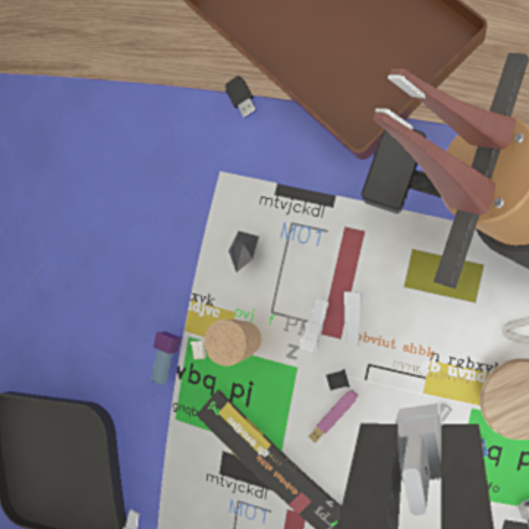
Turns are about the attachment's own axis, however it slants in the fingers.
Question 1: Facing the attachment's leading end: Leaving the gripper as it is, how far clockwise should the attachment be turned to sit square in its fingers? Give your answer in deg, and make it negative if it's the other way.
-9
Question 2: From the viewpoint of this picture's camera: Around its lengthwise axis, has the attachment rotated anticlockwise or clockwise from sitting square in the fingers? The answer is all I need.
anticlockwise
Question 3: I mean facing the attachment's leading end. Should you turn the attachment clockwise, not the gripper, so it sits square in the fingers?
no
